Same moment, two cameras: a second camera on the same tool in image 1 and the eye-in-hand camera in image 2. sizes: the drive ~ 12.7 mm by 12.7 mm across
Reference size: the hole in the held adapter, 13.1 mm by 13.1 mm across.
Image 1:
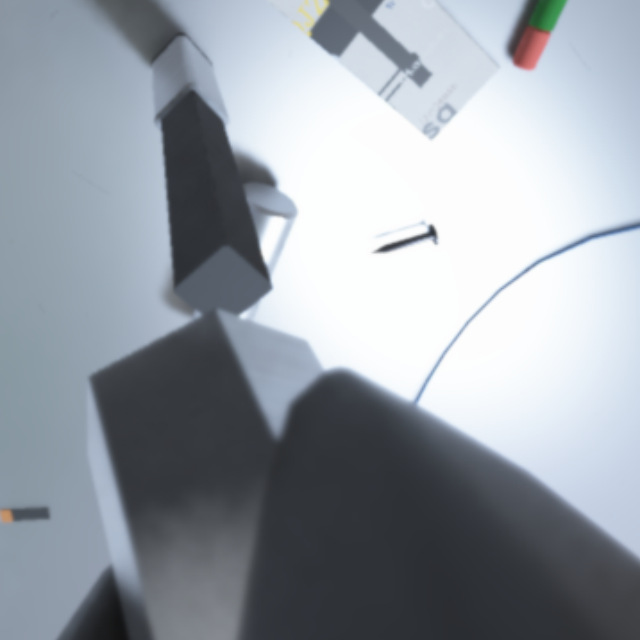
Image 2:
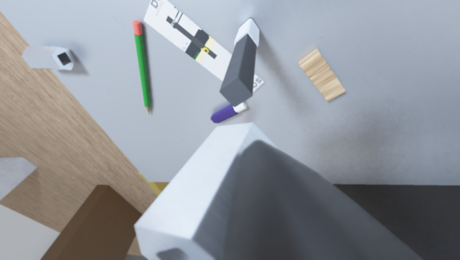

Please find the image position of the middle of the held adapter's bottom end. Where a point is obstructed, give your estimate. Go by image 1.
(196, 395)
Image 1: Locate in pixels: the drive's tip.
(224, 289)
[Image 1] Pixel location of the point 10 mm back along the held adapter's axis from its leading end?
(224, 467)
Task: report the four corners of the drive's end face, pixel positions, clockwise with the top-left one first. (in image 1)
(171, 291), (226, 243), (275, 287), (222, 330)
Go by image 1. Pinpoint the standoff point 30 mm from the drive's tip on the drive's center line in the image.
(249, 422)
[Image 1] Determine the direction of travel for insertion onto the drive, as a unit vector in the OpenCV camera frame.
[-0.14, -0.63, 0.77]
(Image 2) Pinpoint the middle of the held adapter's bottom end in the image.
(243, 151)
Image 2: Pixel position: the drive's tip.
(235, 93)
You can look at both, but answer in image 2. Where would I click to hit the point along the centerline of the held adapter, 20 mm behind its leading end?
(225, 190)
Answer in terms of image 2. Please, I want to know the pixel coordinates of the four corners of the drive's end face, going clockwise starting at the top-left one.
(218, 91), (237, 77), (253, 95), (234, 107)
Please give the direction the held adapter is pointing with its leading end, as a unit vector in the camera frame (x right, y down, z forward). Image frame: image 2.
[0.35, -0.49, 0.79]
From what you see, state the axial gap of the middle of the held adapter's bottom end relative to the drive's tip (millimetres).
31.7
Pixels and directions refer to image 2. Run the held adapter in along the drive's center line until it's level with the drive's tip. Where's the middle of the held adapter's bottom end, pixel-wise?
(248, 106)
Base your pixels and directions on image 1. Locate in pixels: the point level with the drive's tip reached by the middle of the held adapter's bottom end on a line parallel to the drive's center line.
(181, 254)
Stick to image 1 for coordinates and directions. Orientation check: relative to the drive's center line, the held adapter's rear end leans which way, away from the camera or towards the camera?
away
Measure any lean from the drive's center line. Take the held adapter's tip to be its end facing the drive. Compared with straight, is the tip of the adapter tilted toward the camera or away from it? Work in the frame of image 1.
The tip is tilted 10° toward the camera.
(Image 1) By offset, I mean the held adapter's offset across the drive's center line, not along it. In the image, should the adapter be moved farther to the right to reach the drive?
Yes
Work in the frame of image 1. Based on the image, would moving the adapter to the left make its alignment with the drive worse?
Yes
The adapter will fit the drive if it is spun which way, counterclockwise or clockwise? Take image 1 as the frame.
clockwise
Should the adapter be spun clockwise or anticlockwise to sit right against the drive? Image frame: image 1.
clockwise
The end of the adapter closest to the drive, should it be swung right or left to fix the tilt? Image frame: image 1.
It should be swung right.
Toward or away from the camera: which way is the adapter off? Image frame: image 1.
Toward the camera
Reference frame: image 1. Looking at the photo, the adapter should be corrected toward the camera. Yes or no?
No
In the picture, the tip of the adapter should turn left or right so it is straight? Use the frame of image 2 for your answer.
left
